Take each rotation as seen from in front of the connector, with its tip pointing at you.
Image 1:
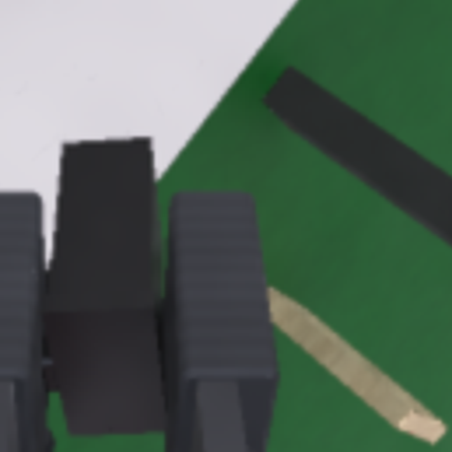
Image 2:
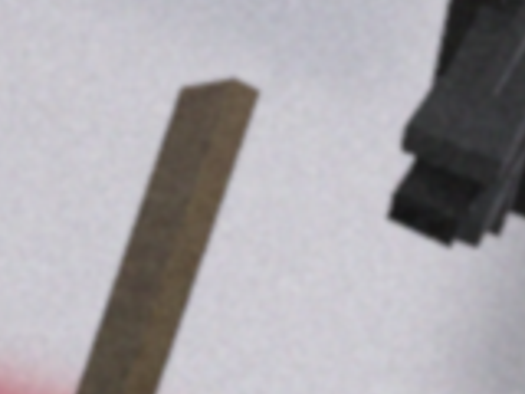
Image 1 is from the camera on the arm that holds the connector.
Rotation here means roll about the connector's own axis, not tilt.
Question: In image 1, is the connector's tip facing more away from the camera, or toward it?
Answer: Away
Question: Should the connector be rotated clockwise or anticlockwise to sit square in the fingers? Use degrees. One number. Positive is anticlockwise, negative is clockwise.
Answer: 6
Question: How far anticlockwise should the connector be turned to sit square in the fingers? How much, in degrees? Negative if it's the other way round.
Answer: 6
